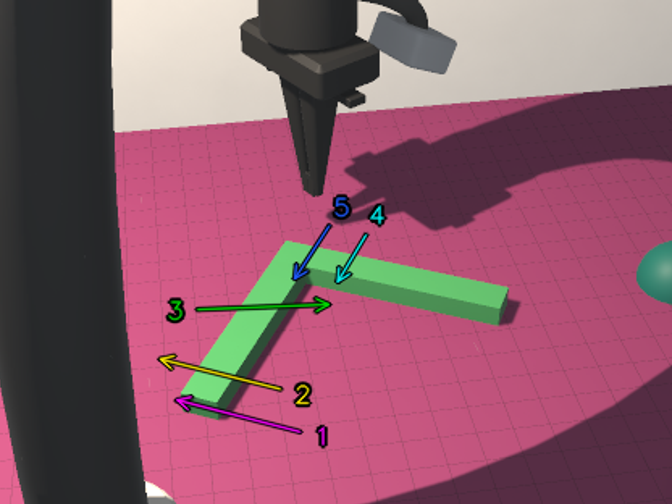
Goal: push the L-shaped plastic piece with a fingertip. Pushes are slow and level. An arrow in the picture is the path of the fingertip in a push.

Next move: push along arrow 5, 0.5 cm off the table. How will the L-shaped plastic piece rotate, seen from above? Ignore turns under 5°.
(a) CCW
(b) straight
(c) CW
a
